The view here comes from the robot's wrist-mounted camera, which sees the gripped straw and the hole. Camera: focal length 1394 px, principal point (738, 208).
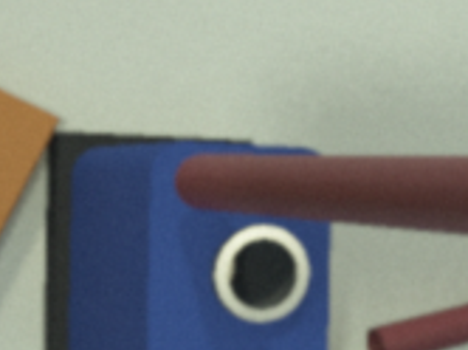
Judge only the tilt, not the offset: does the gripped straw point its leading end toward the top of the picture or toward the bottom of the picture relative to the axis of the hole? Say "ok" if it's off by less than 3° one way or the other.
ok
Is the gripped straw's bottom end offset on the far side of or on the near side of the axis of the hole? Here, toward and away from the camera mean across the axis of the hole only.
near side
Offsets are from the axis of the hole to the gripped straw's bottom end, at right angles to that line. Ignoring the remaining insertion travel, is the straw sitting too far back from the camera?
No.
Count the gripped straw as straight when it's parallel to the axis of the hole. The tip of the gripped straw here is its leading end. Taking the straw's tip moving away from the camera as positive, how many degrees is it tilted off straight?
2.3°
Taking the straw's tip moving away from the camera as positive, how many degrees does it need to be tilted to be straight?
-2.3°
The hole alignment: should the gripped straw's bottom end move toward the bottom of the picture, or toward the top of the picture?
down
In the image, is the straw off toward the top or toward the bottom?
Top
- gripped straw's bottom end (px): (202, 182)
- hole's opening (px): (263, 273)
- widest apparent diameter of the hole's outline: 73 px
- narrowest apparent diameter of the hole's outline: 70 px
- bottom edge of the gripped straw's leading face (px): (200, 209)
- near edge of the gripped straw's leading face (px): (174, 179)
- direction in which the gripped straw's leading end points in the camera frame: [-0.63, -0.03, 0.78]
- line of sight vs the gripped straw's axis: 18.1°
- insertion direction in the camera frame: [-0.66, -0.01, 0.75]
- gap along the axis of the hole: 0.32 cm
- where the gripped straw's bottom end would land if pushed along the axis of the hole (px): (195, 182)
